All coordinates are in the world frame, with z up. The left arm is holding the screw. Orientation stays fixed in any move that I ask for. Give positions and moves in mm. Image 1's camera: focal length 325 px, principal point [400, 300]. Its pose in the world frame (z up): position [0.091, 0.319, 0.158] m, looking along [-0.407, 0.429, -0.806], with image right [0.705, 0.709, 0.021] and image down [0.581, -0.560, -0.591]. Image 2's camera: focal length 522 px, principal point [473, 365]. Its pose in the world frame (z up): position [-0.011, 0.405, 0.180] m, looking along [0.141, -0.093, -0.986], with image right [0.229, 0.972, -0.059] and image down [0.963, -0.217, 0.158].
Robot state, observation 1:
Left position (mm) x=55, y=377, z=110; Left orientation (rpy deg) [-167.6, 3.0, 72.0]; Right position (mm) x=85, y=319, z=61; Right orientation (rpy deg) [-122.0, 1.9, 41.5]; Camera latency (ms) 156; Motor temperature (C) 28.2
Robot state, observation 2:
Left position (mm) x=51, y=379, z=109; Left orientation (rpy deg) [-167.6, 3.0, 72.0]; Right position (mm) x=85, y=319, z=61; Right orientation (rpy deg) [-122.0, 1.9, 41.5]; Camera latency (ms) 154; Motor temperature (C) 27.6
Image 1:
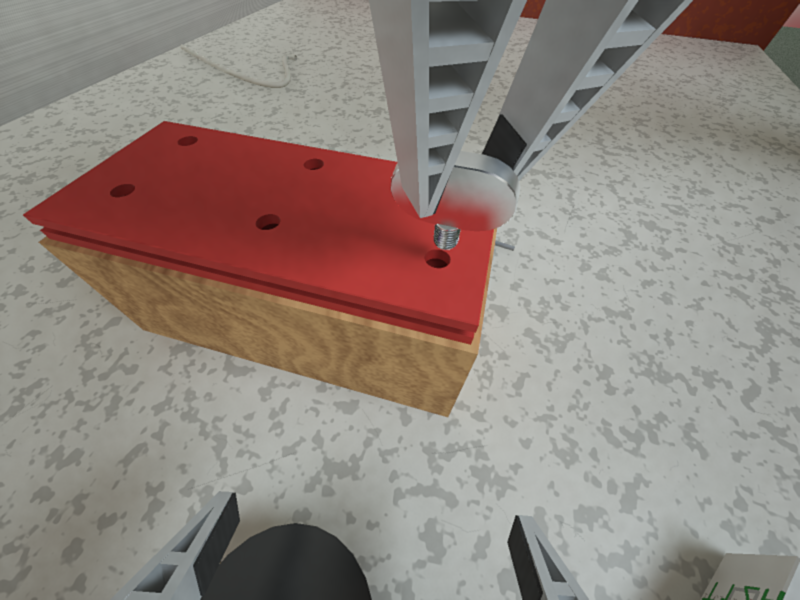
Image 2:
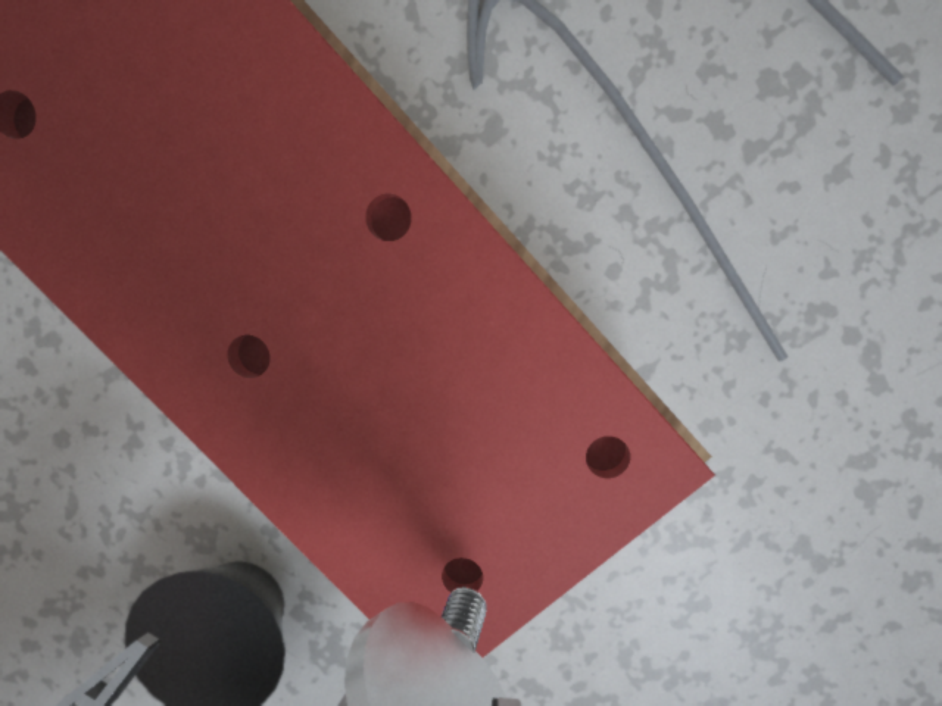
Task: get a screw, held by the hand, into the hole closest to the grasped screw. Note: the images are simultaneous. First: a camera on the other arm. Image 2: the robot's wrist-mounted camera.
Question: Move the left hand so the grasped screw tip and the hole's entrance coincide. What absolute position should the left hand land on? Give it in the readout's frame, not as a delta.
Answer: x=50, y=377, z=101

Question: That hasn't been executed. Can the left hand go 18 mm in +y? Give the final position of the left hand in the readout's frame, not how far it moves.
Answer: x=51, y=397, z=109
